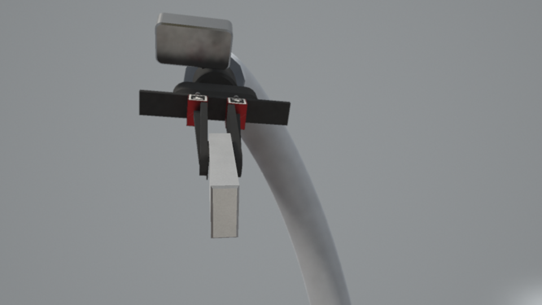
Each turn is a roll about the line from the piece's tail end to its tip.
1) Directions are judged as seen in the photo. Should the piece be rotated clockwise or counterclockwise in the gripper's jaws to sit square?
clockwise
